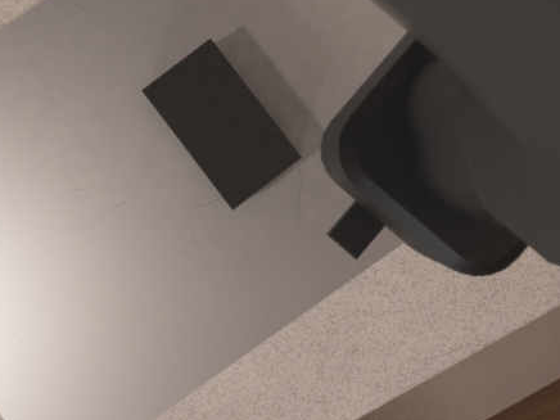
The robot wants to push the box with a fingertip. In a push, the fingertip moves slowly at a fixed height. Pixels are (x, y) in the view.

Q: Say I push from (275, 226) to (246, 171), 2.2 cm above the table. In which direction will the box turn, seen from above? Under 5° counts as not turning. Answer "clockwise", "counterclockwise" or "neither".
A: neither
